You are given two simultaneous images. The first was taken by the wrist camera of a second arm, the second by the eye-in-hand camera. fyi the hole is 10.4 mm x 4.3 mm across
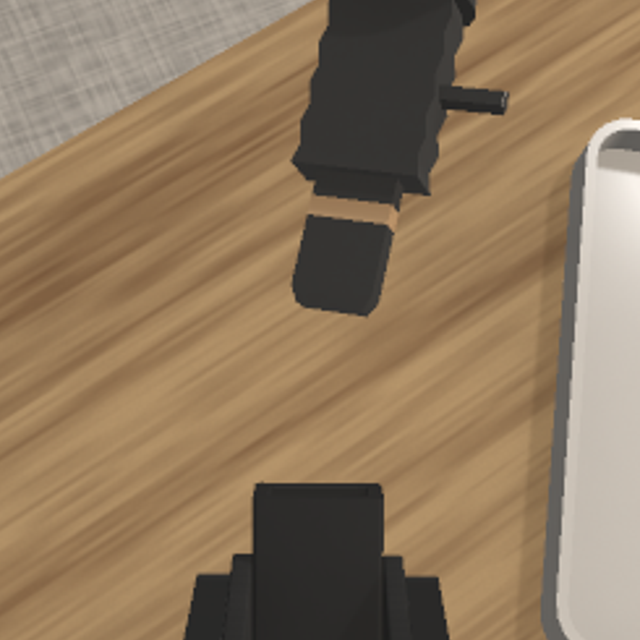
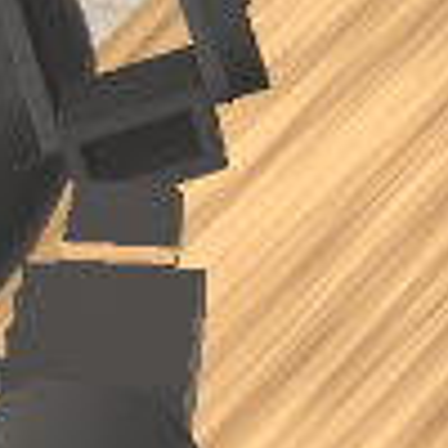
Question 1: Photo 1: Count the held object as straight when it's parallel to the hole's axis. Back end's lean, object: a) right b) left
a

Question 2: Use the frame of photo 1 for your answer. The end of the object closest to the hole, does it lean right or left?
It leans left.

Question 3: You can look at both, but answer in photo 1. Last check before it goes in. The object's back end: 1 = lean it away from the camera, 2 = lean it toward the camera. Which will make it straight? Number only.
2

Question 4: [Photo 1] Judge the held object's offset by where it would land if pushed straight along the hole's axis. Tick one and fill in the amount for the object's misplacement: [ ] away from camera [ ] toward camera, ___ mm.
Toward camera, 0.8 mm

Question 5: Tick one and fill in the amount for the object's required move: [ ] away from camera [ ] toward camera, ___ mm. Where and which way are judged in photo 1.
Away from camera, 0.8 mm

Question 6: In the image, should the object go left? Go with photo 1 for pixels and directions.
Yes

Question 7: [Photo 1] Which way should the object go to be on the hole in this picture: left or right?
left

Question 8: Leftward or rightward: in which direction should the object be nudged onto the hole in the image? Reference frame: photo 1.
Leftward
